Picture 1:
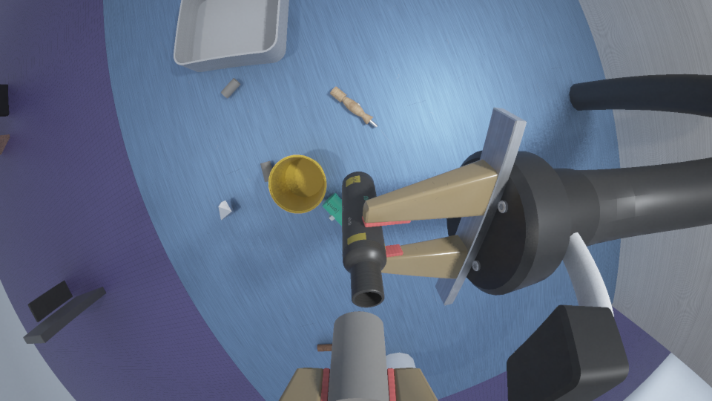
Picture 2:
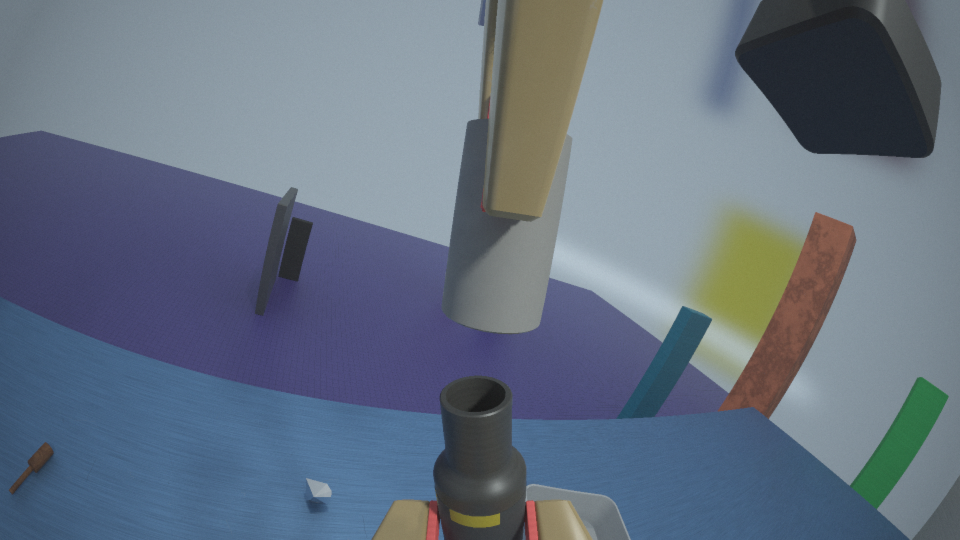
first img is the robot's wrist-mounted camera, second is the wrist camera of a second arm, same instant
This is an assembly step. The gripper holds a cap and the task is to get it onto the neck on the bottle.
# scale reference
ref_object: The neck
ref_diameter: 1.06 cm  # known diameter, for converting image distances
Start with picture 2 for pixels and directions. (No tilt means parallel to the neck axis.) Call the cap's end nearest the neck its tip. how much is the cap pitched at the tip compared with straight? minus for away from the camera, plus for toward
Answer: +3.4°
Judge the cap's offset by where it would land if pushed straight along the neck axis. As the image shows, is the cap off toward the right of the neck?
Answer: Yes
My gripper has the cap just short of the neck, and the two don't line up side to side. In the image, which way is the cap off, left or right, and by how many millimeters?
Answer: Right, 2.5 mm
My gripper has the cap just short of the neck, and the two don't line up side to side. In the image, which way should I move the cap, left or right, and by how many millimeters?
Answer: Left, 2.5 mm
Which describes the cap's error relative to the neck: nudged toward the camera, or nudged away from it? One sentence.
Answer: It's nudged away from the camera.
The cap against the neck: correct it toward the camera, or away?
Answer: toward the camera
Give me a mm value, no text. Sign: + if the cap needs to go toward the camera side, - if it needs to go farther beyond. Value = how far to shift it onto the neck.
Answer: 3.7
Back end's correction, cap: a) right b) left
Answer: b
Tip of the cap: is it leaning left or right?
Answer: Left.
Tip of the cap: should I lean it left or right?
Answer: Right.
